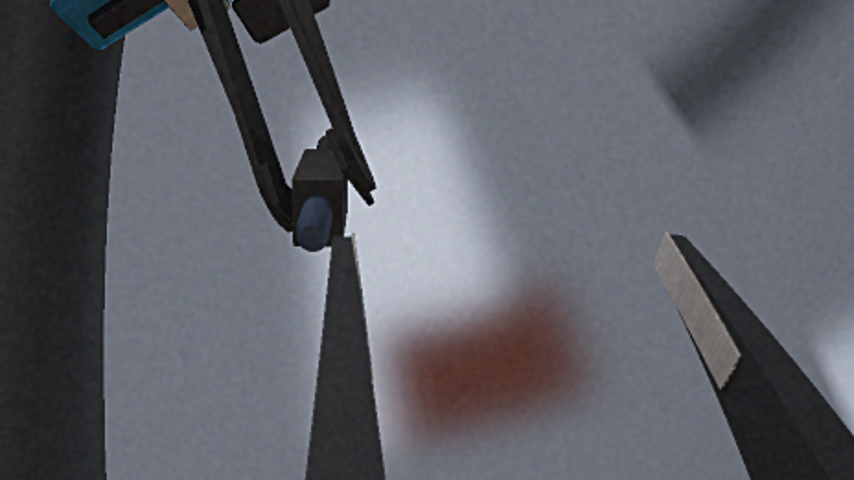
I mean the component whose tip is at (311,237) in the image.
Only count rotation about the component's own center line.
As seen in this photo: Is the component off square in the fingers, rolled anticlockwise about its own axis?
No
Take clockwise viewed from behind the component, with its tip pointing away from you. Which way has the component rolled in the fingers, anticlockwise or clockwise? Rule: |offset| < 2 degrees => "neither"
Anticlockwise
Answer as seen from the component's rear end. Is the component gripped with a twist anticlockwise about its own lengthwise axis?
Yes
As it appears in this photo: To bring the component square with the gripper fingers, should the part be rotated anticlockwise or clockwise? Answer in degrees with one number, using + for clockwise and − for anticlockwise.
-28
